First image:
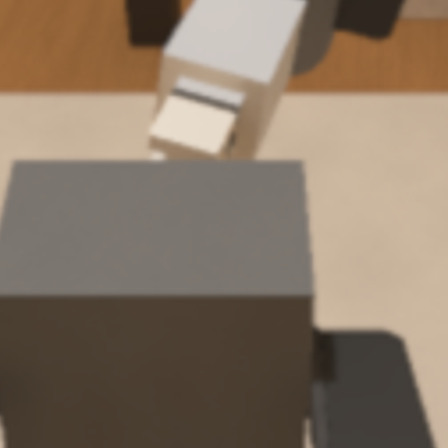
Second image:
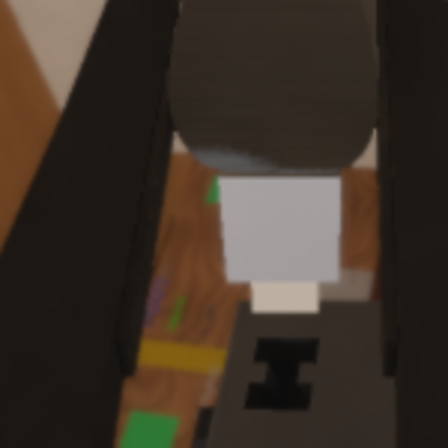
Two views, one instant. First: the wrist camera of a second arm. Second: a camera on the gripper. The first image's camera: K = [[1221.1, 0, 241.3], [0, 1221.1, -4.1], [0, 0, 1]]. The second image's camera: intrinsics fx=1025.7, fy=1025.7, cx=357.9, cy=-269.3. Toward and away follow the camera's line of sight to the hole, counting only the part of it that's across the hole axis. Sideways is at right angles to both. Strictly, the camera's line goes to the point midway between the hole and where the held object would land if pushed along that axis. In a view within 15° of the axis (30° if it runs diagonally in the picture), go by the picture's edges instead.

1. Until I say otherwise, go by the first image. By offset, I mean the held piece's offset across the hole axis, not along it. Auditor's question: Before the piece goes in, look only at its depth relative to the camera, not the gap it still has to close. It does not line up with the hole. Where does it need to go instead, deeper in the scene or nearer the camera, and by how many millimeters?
Nearer the camera, 2.5 mm
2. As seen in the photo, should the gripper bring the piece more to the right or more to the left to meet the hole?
It should bring it more to the left.
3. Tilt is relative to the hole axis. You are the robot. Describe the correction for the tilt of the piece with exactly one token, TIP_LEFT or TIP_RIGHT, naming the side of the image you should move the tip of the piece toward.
TIP_RIGHT
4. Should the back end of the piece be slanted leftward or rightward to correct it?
It should be slanted leftward.
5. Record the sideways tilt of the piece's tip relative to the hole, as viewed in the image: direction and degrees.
Left, 16°
